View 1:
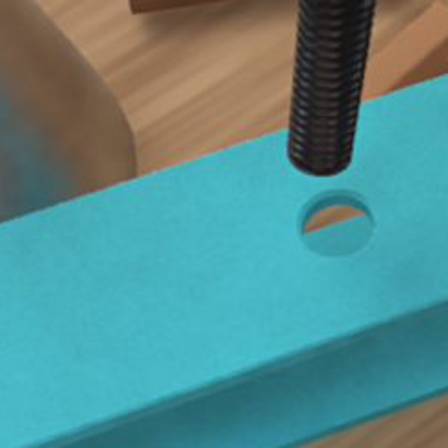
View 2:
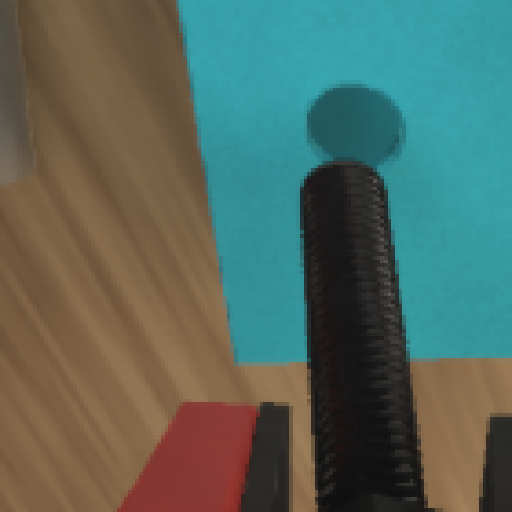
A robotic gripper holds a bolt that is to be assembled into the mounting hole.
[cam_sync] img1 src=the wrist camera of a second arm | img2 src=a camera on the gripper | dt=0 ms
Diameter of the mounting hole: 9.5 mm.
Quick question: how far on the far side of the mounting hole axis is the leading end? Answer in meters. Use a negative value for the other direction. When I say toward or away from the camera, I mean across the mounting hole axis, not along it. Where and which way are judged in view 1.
-0.0003

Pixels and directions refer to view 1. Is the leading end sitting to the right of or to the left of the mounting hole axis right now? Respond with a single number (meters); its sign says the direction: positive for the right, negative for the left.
-0.0015

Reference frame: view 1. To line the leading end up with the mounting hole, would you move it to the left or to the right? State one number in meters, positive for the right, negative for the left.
0.0015

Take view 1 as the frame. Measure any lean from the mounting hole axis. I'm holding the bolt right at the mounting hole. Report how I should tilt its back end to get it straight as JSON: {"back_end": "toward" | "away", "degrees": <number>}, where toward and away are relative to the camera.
{"back_end": "toward", "degrees": 9}

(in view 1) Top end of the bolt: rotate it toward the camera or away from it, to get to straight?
Toward

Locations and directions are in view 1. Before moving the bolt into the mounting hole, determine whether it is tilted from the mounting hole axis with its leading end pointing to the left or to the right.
Left
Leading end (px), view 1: (319, 154)
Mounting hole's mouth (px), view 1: (337, 223)
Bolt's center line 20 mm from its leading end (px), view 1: (336, 8)
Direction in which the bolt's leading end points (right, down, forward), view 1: [-0.10, 0.53, 0.84]
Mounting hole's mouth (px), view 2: (352, 132)
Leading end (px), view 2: (342, 191)
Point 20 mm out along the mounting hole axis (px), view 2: (339, 234)
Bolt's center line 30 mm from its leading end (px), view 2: (367, 457)
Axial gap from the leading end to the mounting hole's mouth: 0.0151 m
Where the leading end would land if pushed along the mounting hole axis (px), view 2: (352, 118)
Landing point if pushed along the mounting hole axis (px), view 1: (326, 226)

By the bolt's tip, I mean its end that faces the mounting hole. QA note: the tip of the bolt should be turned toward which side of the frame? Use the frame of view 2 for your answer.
Right
